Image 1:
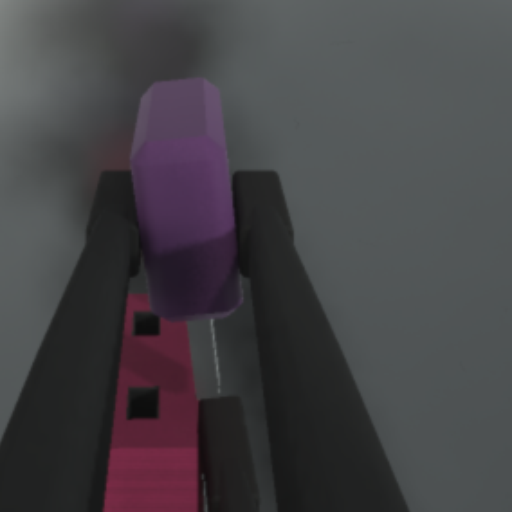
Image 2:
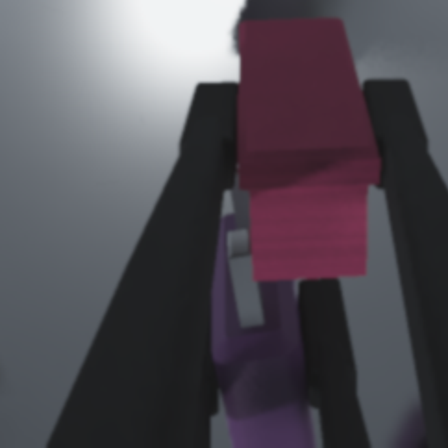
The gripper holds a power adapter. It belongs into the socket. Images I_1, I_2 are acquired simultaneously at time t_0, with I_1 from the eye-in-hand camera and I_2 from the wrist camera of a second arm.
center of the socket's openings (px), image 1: [145, 359]
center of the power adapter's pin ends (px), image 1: [206, 347]
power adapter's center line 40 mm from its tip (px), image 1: [182, 146]
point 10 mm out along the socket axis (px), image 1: [144, 311]
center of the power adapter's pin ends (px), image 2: [237, 197]
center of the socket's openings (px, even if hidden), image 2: [300, 190]
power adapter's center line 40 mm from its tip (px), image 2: [266, 360]
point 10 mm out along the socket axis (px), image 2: [301, 235]
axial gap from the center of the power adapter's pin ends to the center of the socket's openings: 0.002 m
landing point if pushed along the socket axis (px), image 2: [237, 189]
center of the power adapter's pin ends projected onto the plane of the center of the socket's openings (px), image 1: [206, 356]

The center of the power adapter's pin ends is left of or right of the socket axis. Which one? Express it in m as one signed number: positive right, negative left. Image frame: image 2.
-0.012

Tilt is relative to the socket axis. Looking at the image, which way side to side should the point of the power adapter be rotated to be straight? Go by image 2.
Right

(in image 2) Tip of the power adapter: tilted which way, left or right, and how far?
6° to the left
